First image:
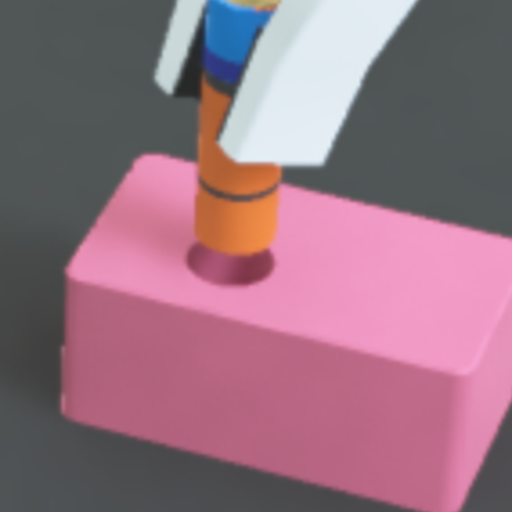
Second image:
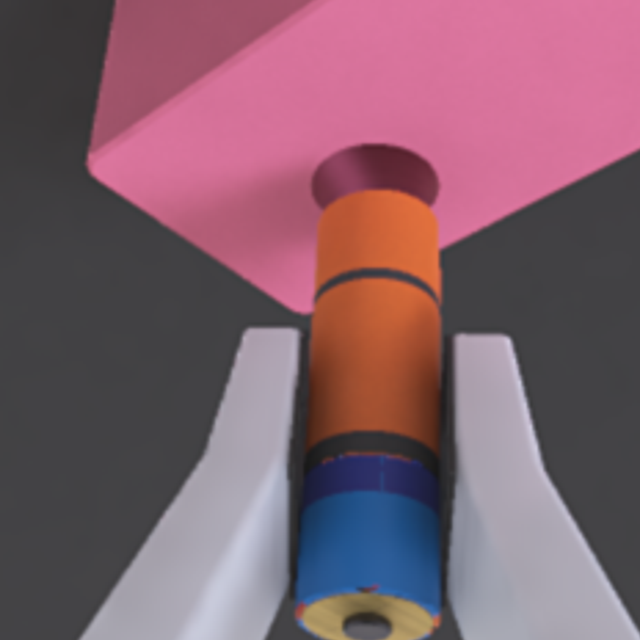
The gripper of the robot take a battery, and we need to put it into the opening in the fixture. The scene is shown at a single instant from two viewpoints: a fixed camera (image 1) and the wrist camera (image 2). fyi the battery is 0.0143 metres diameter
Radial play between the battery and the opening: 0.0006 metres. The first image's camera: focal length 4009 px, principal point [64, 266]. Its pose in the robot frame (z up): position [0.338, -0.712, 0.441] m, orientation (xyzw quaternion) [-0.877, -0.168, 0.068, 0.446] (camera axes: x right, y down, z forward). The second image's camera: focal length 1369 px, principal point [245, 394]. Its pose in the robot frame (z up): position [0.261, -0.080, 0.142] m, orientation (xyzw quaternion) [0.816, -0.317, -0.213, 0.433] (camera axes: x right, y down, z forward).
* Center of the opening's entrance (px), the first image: [230, 260]
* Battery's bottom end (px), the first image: [235, 232]
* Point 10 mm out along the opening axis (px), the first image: [233, 213]
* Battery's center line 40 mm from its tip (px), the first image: [248, 36]
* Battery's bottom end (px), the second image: [378, 227]
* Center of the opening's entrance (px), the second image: [374, 187]
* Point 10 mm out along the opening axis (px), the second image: [372, 252]
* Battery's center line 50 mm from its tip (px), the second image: [367, 621]
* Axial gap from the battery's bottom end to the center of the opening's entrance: 6.4 mm
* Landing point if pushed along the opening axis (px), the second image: [379, 186]
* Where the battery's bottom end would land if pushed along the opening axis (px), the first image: [233, 261]

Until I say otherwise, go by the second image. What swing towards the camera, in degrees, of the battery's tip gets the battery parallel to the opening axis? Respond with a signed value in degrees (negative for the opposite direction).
0
